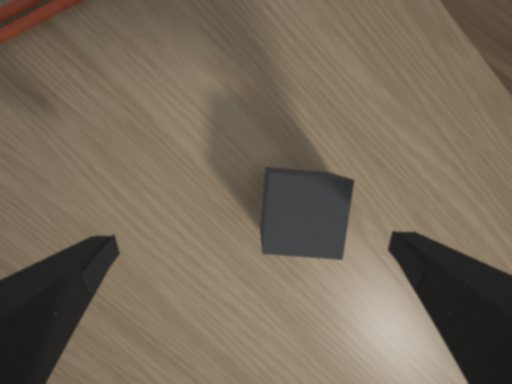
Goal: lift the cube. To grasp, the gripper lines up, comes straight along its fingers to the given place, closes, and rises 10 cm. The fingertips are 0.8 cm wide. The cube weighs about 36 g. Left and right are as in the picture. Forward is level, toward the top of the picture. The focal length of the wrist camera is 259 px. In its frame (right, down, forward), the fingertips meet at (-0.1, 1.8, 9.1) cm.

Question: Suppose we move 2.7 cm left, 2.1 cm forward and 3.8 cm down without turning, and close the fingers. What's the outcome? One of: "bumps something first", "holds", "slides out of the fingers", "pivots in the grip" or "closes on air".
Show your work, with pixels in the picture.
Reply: Open fingertips: (98, 173) and (297, 171)
Their height above the table: 1.1 cm
Way in: a finger hits the cube at (307, 200).
Answer: bumps something first

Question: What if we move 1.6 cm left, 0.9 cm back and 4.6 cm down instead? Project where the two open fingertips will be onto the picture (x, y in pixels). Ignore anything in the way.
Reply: (133, 229) and (313, 226)
